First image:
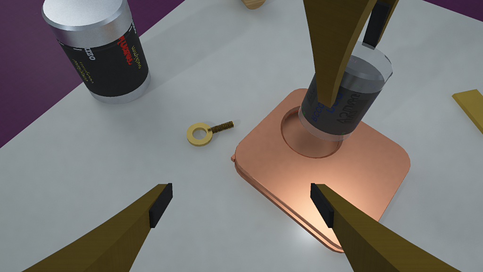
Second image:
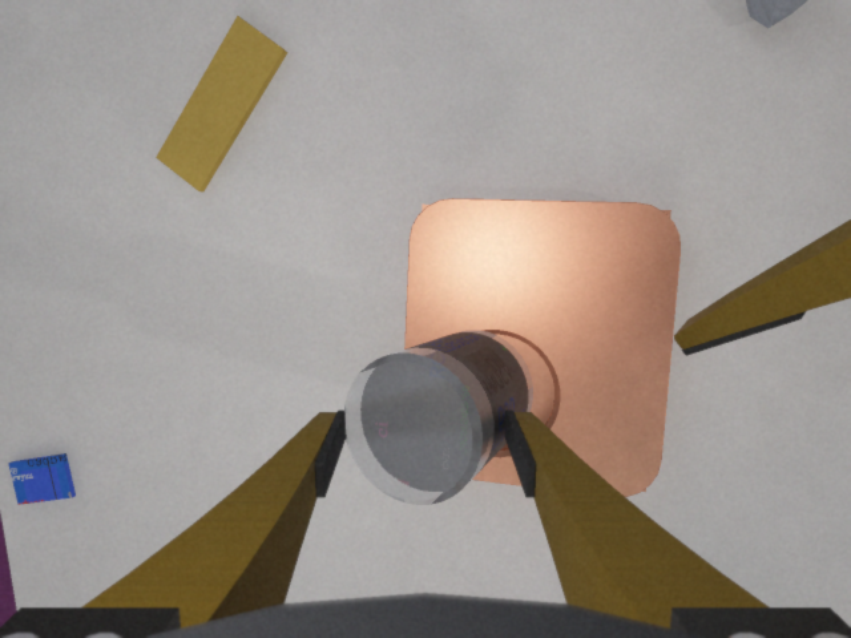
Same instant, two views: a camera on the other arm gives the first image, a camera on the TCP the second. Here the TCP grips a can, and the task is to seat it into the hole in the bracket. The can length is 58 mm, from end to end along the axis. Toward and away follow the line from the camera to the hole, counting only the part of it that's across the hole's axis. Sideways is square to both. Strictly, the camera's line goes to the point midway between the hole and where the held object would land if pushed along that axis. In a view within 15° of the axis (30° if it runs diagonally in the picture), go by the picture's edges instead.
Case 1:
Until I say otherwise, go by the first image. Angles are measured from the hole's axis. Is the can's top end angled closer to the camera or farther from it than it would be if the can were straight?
It's angled farther from the camera.
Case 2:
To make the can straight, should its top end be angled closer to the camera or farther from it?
It should be angled closer to the camera.
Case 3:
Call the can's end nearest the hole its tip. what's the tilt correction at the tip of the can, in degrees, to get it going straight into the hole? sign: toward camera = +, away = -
-12.7°
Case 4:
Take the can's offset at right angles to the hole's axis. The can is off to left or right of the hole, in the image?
Right
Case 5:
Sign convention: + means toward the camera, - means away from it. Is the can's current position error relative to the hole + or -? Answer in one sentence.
The error is -.
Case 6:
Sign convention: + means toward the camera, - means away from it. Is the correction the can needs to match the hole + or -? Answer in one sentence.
The correction is +.
